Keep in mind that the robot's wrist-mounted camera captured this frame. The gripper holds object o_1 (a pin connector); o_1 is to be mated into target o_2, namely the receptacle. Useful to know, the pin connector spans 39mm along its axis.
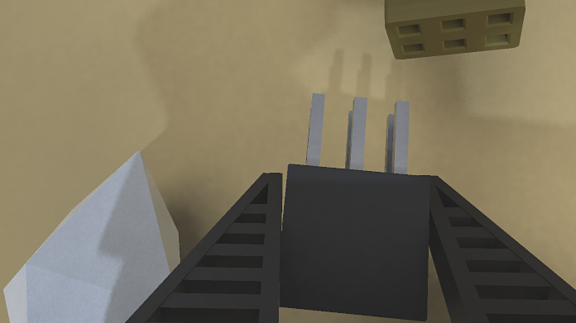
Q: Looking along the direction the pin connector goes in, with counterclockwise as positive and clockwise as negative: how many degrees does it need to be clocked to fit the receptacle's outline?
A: 19°
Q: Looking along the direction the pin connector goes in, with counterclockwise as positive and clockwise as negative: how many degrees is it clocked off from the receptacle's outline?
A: -19°
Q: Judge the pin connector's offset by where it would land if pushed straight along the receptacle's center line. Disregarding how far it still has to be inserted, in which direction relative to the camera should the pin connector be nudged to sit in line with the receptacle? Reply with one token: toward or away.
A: toward
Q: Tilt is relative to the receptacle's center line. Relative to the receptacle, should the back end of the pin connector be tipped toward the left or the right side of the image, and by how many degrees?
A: Toward the right side, 3 degrees
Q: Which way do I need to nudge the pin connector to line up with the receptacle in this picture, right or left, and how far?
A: Right, 18.7 mm
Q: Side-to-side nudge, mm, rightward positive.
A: 18.7 mm
